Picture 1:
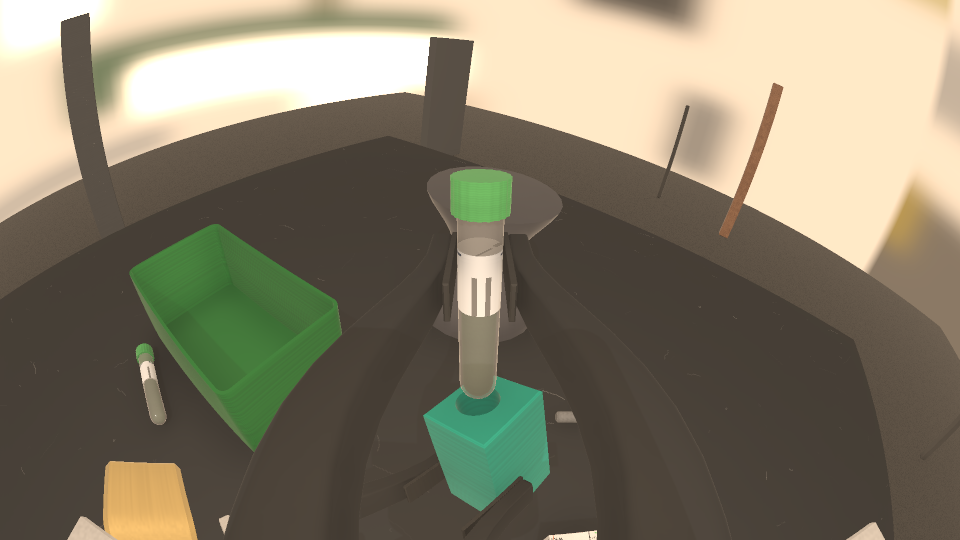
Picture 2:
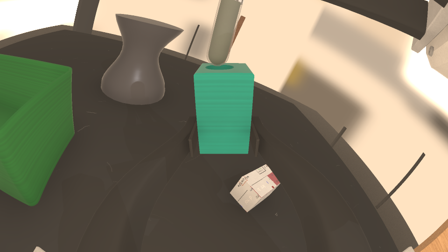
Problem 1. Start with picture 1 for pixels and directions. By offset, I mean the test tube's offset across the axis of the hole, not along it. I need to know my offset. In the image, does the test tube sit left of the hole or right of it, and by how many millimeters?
Right of it, 1 mm

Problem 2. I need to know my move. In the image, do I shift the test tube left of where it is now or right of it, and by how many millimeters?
Left of it, 1 mm

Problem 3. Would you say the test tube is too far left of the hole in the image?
No

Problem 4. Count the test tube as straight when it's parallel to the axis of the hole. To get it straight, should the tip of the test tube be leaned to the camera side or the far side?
Lean it 10° to the camera side.

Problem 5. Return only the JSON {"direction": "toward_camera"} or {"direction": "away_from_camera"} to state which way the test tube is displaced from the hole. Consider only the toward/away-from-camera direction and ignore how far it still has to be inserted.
{"direction": "away_from_camera"}

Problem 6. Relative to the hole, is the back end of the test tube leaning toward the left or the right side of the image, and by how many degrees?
Toward the right side, 9 degrees

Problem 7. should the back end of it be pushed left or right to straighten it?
left

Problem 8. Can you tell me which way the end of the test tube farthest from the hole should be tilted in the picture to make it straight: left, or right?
Left
